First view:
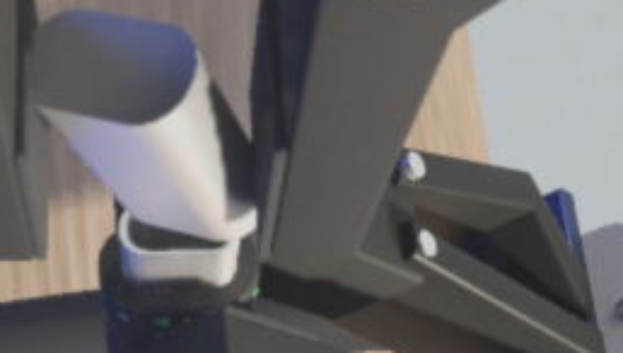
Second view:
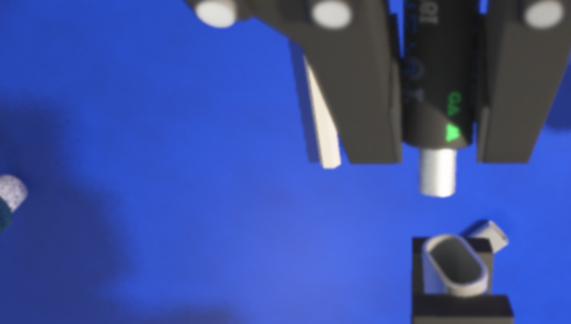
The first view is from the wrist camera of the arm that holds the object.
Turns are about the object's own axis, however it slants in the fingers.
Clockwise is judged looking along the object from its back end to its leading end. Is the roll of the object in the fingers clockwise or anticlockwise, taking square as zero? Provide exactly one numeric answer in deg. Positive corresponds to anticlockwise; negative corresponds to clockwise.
-24

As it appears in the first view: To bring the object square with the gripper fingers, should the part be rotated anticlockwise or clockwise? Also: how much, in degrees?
Anticlockwise, 24°

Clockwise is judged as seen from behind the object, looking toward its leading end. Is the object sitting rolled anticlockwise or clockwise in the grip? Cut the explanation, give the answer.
Clockwise

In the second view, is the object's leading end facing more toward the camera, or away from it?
Toward

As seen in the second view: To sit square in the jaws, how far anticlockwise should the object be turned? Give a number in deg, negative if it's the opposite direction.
-24
